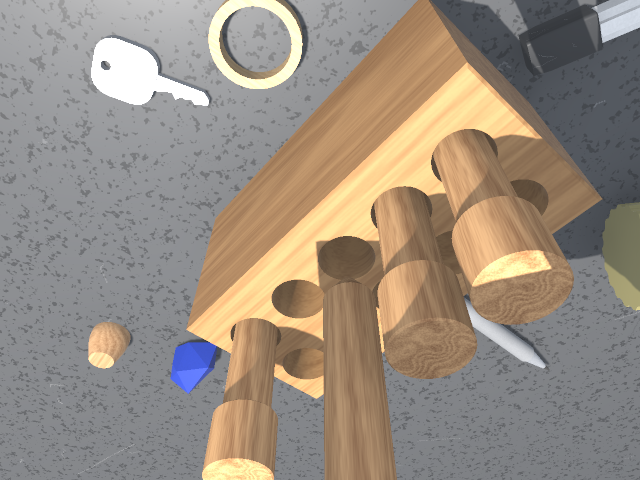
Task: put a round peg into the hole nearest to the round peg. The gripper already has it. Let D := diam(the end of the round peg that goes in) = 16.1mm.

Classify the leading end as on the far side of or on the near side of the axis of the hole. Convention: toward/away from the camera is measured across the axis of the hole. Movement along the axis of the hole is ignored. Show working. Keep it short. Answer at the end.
Leading end at (347, 280), hole at (346, 258)
Gap along the axis ≈ 9.3 mm
Pushed straight in, it lands at (346, 261)
Its miss has a component of 3.0 px to the far side
Scale that way ≈ 2.29 px/mm
Offset = 3.0 / 2.29 = 1.3 mm
So: Far side
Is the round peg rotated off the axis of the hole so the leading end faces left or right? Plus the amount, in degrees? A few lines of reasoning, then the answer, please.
Leading end at (347, 280)
50 mm back along its center line: (356, 416)
If it were straight, that would be at (356, 417)
The difference has a component of 0.1 px right
At about 4.06 px/mm, that's 0.1 / 4.06 = 0.0 mm
Its back end leans asin(0.0 / 50) = 0° that way
So: 0 deg
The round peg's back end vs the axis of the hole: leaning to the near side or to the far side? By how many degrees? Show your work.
Leading end at (347, 280)
50 mm back along its center line: (356, 416)
If it were straight, that would be at (356, 417)
The difference has a component of 0.1 px to the near side
At about 2.38 px/mm, that's 0.1 / 2.38 = 0.0 mm
Its back end leans asin(0.0 / 50) = 0° that way
So: 0 deg
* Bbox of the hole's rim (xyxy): [318, 236, 375, 280]
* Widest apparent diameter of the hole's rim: 57 px
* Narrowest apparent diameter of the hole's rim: 44 px
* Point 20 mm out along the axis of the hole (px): (349, 301)
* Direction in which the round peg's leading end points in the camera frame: [0.00, -0.61, 0.80]
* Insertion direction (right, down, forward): [0.00, -0.61, 0.79]
